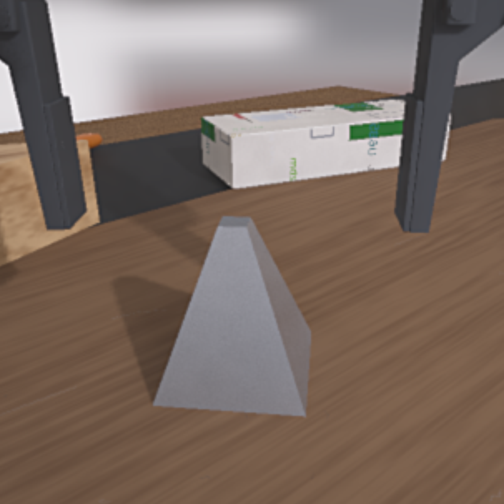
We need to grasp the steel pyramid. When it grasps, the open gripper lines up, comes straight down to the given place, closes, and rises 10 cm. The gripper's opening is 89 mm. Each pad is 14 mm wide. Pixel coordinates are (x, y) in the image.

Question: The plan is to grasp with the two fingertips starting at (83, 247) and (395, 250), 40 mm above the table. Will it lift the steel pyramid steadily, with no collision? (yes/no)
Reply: yes
